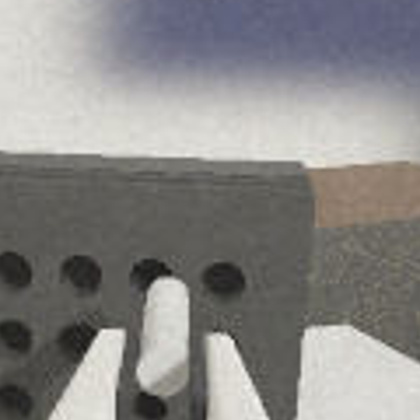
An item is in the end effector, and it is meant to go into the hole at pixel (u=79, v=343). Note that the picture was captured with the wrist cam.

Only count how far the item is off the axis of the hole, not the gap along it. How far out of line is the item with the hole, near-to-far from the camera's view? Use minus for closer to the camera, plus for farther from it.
-20.8 mm
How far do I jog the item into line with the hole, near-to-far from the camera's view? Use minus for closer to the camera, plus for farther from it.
+20.8 mm
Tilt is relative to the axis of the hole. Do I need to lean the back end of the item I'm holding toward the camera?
No.
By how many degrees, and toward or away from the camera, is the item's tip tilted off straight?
2 degrees, away from the camera.
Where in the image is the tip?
(167, 297)
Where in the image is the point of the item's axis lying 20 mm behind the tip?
(165, 332)
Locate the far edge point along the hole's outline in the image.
(73, 362)
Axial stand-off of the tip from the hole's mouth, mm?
22.9 mm
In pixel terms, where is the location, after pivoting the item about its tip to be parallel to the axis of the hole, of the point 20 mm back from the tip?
(160, 336)
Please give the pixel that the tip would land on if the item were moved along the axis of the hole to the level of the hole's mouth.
(173, 262)
